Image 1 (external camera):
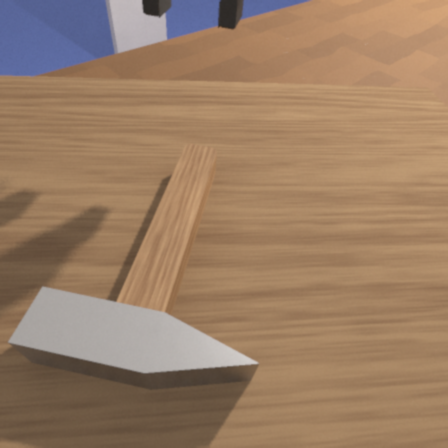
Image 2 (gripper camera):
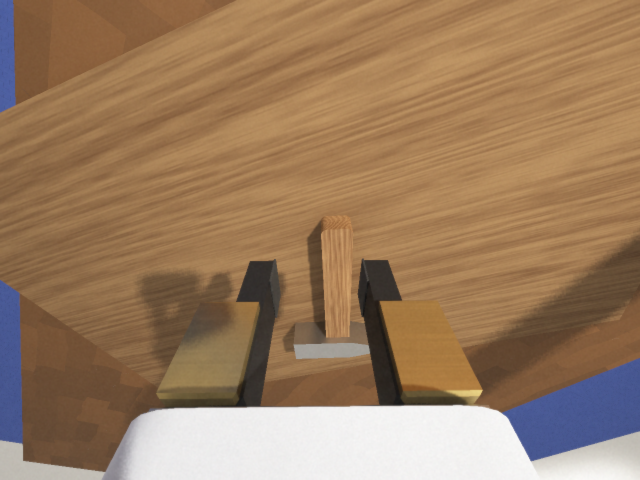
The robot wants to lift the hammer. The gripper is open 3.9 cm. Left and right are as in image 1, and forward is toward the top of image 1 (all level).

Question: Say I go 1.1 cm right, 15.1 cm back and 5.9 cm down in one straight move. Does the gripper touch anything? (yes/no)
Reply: no
